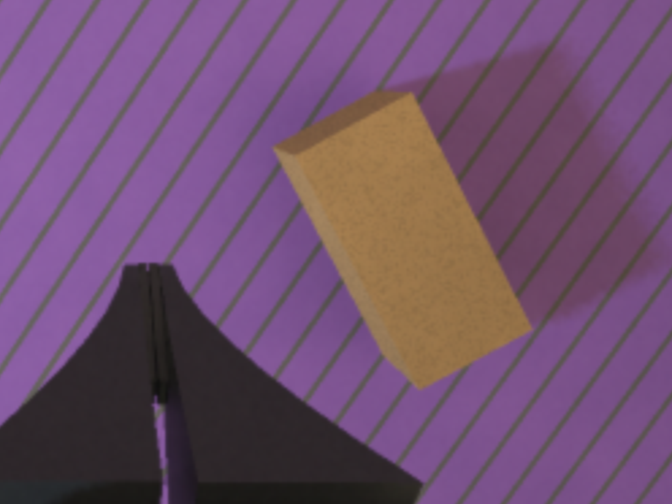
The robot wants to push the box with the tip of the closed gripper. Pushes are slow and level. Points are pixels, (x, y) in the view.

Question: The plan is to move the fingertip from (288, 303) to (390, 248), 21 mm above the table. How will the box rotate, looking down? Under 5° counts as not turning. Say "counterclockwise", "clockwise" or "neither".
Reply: neither
